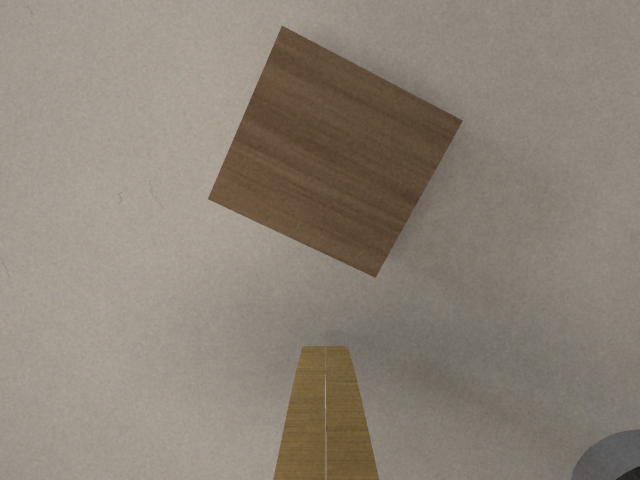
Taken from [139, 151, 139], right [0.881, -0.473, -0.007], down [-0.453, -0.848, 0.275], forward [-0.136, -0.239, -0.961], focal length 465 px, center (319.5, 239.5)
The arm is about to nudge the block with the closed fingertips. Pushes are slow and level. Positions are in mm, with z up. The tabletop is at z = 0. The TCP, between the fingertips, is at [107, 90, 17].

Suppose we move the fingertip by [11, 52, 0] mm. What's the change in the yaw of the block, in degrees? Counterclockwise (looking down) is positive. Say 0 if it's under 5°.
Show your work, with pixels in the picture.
The push goes from [325, 351] to [268, 180].
In the picture, it goes mostly up.
The center of mass is at [331, 155].
The push's line passes left of the center of mass.
Pushing up, left of the center of mass, turns it clockwise.
Answer: -21
